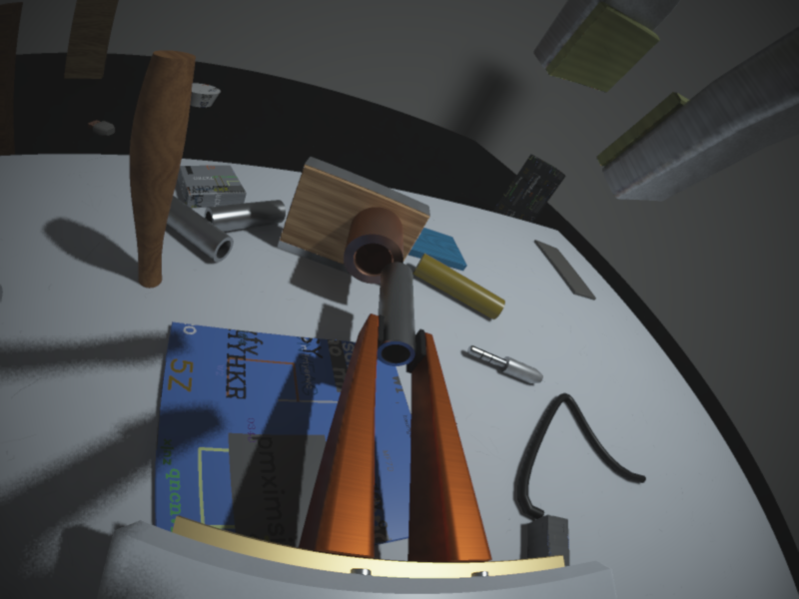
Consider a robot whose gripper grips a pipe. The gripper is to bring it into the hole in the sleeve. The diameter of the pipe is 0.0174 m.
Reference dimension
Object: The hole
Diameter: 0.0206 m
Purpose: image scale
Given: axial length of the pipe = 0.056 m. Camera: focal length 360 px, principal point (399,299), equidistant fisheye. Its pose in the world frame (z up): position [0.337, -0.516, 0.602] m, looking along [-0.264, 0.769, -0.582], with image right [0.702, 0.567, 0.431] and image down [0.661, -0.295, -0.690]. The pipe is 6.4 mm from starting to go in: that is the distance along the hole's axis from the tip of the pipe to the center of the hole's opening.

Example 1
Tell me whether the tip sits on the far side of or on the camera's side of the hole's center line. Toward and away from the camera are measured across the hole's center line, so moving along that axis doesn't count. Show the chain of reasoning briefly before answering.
Tip at (396,275), hole at (373,260)
Gap along the axis ≈ 6.4 mm
Pushed straight in, it lands at (396,268)
Its miss has a component of 6.9 px away from the camera
Scale that way ≈ 1.49 px/mm
Offset = 6.9 / 1.49 = 4.6 mm
Answer: Far side

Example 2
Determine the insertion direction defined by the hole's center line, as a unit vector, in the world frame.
[-0.63, 0.78, 0.00]

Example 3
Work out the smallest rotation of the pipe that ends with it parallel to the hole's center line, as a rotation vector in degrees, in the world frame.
[0, 0, 0]

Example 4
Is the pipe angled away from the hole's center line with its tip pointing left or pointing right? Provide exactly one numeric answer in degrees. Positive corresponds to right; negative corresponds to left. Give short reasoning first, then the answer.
Tip at (396,275)
50 mm back along its center line: (395,343)
If it were straight, that would be at (395,343)
The difference has a component of 0.0 px left
At about 2.28 px/mm, that's 0.0 / 2.28 = 0.0 mm
Its tail end leans asin(0.0 / 50) = 0° that way
Answer: 0

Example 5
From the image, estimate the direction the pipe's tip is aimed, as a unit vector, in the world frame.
[-0.63, 0.78, 0.00]

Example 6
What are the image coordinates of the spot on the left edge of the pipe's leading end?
(380,274)

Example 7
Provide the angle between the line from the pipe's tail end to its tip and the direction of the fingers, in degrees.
0°

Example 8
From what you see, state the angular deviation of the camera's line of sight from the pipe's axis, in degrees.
36°

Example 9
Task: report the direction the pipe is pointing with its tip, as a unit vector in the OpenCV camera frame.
[0.00, -0.64, 0.77]
